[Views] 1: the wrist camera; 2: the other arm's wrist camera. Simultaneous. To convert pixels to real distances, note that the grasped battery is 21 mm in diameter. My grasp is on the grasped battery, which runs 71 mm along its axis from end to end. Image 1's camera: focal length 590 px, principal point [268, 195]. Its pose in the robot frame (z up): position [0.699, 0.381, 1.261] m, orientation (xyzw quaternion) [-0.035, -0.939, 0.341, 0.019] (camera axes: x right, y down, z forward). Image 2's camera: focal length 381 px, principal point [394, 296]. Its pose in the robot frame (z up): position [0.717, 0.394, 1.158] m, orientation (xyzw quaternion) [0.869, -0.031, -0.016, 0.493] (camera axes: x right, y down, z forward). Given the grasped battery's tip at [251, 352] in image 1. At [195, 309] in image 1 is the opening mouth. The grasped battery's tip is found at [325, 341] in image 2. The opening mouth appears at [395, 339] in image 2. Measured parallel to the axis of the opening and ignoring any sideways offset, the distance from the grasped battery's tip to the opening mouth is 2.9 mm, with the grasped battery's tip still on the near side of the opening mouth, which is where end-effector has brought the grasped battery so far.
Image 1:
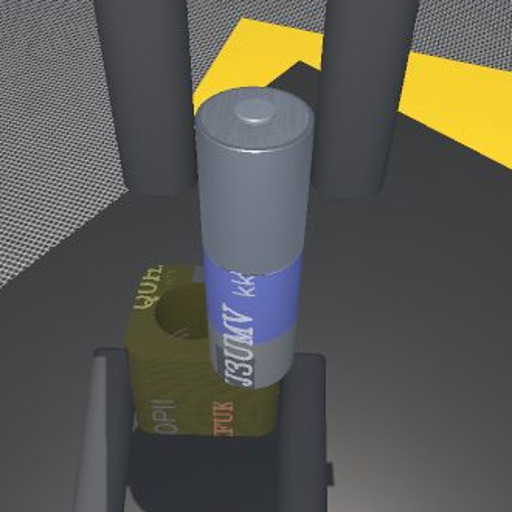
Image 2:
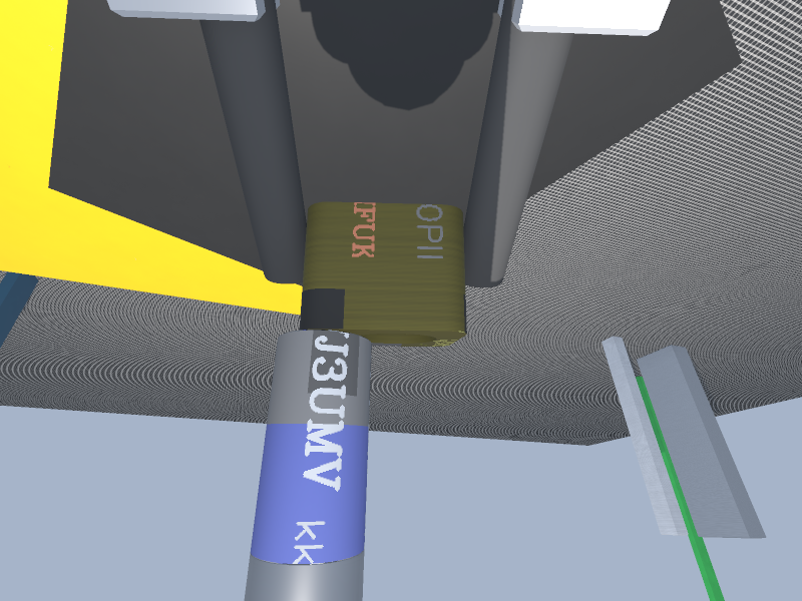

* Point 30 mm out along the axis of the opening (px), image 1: [190, 221]
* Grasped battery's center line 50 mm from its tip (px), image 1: [253, 201]
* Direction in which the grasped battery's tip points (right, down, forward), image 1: [-0.03, 0.76, 0.65]
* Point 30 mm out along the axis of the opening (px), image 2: [393, 455]
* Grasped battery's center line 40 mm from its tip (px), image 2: [308, 547]
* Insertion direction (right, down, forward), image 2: [0.01, -0.97, 0.23]
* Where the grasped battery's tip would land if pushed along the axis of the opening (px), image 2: [326, 328]
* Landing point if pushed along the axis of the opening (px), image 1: [251, 360]

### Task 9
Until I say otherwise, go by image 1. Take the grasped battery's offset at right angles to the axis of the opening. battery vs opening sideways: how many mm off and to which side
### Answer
14.5 mm, right

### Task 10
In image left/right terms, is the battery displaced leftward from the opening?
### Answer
No

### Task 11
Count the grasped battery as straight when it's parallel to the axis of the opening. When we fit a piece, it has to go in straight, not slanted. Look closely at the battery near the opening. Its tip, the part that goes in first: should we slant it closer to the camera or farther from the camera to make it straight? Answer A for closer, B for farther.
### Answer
A

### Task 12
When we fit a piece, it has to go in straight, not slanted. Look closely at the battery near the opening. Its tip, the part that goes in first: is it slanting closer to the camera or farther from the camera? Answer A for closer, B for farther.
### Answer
B

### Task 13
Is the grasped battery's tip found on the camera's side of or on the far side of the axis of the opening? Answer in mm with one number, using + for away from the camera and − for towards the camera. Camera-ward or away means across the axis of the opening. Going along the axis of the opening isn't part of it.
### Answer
-19.4

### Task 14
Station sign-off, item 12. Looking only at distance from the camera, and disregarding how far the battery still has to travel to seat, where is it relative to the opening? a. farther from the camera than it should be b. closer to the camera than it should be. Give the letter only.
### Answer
b

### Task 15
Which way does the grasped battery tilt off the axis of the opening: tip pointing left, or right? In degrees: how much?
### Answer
0°

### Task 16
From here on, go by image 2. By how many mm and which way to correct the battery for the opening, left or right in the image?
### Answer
17.2 mm right

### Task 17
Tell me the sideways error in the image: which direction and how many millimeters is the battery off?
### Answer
Left, 17.2 mm
